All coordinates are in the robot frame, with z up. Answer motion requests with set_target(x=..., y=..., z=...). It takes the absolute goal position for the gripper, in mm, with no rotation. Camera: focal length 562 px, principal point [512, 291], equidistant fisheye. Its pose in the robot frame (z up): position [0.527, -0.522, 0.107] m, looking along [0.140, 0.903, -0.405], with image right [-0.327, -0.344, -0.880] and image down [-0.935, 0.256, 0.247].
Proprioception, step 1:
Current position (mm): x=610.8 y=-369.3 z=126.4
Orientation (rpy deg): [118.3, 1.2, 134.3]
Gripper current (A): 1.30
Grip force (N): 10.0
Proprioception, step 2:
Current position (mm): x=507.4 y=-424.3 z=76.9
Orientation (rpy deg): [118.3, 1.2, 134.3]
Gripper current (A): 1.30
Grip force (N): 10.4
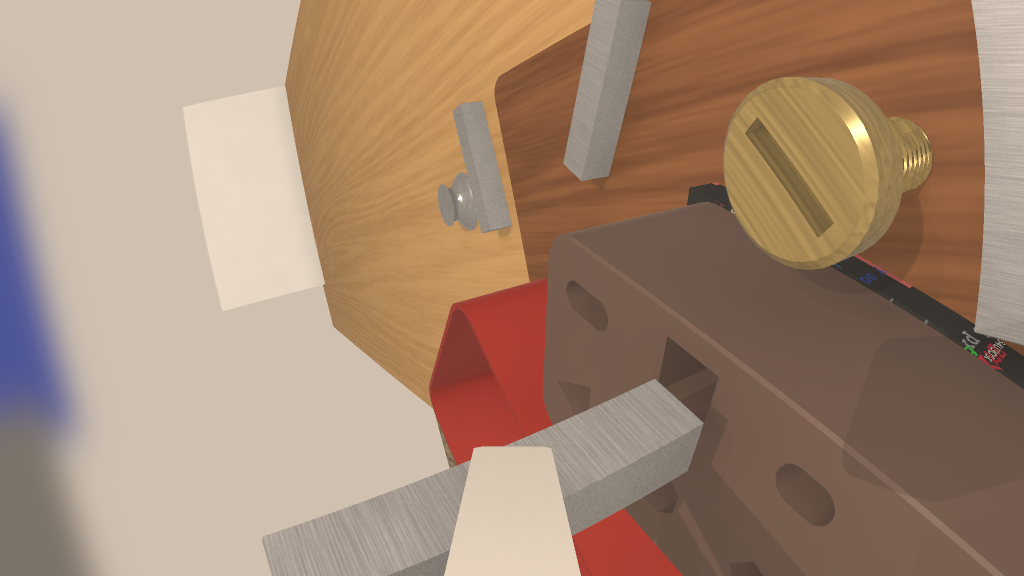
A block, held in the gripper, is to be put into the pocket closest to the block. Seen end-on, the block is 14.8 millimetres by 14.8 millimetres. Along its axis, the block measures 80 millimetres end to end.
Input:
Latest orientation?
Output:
[118.3, 1.2, 134.3]

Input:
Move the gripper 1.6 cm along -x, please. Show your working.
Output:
Now at x=507.4 y=-424.3 z=76.9
Move by x=-16.0 y=0.0 z=0.0
x: 507.4 - 16.0 = 491.4
y: -424.3 + 0.0 = -424.3
z: 76.9 + 0.0 = 76.9
Answer: set_target(x=491.4, y=-424.3, z=76.9)

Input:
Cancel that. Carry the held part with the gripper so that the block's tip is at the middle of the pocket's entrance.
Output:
set_target(x=513.0, y=-417.1, z=66.4)
